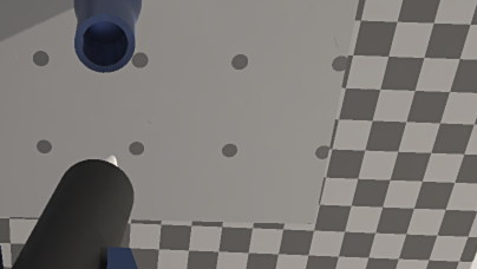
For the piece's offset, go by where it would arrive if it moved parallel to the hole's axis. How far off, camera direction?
0.8 mm too far from the camera.

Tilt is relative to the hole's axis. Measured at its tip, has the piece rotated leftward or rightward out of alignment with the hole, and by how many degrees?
Rightward, 8°

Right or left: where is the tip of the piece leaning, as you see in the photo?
right

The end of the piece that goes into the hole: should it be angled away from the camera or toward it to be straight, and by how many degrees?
Toward the camera, 7°

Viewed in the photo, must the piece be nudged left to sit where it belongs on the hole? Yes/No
Yes
